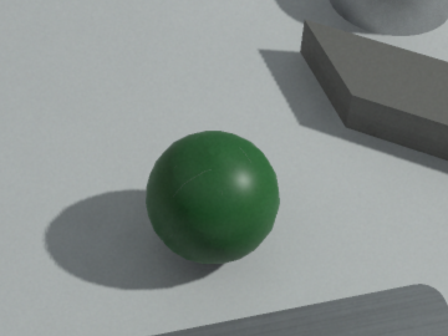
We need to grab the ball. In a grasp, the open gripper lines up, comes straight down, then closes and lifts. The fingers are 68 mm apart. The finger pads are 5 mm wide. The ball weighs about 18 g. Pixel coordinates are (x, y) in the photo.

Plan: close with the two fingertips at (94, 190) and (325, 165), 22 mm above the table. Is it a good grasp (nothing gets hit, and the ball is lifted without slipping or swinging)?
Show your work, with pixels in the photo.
Way in: clear.
The fingers overlap it by 16 mm from their tips.
Width at the pads: 36 mm
Once gripped, the pads press on it about 15° from head-on.
Weight: about 18 g
Center of mass: (212, 197), 5 mm horizontally from the middle of where it's gripped
The pads can hold that.
Answer: Yes.
